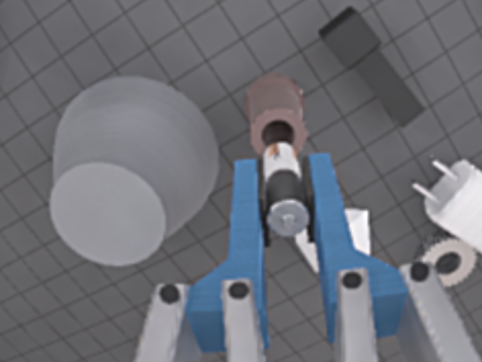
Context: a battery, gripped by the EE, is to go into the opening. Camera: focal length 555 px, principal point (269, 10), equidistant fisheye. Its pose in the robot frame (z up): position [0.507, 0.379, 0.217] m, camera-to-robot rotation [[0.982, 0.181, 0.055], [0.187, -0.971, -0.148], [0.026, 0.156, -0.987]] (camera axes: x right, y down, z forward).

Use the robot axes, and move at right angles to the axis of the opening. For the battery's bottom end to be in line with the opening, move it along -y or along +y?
+y

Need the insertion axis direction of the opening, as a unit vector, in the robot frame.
[0.00, 0.00, -1.00]

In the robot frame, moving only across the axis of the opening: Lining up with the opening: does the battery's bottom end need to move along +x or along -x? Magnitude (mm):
0.7 mm -x

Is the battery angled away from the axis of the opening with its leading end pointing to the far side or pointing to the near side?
Far side

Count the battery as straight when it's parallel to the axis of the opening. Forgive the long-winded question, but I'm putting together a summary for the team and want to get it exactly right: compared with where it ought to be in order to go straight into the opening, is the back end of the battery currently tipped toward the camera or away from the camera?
Toward

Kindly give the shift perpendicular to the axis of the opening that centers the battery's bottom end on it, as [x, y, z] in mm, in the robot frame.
[-0.7, 3.1, 0.0]

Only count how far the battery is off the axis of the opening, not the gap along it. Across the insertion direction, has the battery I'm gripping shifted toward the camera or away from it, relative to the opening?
It has shifted away from the camera.

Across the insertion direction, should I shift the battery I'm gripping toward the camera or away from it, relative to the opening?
I should shift it toward the camera.

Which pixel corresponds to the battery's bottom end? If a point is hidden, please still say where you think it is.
(280, 157)

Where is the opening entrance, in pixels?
(278, 135)

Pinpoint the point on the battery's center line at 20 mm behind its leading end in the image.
(283, 181)

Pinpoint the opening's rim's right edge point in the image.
(295, 133)

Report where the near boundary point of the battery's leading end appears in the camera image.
(278, 143)

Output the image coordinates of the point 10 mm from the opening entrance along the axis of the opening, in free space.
(279, 146)

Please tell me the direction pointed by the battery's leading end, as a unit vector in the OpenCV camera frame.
[-0.03, -0.11, 0.99]

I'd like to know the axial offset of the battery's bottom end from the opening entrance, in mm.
11.3

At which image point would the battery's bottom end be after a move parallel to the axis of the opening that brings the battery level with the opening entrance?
(278, 144)

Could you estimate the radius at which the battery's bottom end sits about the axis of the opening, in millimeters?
3.2

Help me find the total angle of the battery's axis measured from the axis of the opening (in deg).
3
